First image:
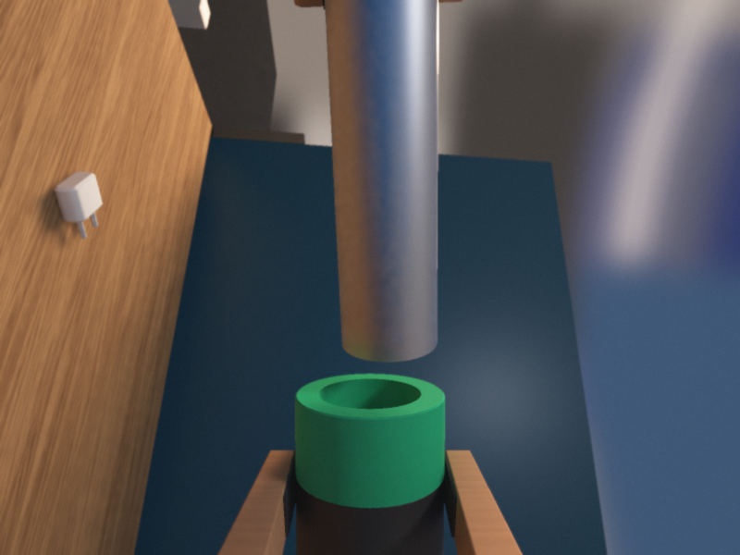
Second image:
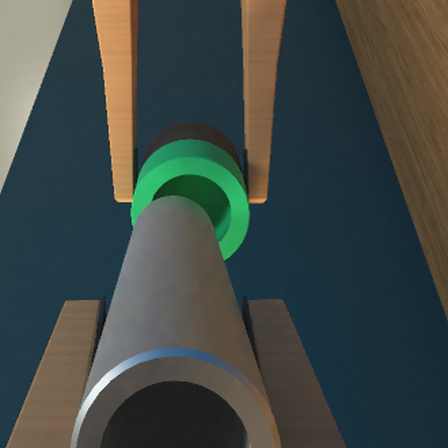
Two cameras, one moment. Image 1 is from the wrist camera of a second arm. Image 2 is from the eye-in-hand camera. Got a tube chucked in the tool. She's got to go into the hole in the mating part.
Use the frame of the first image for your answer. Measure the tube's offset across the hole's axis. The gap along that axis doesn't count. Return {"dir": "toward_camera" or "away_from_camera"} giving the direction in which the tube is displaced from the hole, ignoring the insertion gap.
{"dir": "away_from_camera"}
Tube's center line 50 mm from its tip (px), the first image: (384,151)
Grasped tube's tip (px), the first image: (389,341)
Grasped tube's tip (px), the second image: (173,237)
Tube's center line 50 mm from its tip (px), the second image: (173,279)
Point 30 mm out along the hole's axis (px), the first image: (369,280)
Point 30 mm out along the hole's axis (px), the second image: (189,253)
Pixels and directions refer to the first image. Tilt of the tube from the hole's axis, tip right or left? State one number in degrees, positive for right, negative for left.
2
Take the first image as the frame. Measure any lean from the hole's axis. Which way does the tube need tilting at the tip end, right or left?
Left
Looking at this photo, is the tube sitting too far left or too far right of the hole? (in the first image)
It's sitting too far right.
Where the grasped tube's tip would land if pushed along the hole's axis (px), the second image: (174,220)
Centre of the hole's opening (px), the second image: (190,214)
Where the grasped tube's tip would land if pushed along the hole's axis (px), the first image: (389,389)
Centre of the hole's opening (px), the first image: (369,392)
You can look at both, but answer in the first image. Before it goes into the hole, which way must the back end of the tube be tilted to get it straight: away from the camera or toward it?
The back end must be tilted 12° away from the camera.
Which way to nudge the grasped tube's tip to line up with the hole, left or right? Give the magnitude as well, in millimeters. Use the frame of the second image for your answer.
Right, 5.1 mm
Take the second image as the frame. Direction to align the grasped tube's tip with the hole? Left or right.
Right
